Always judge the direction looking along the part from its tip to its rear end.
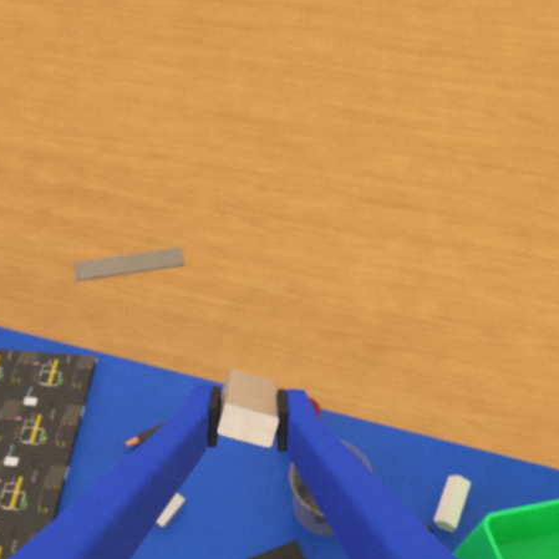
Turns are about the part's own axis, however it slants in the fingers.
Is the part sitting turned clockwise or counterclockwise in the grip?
counterclockwise

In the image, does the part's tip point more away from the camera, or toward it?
away
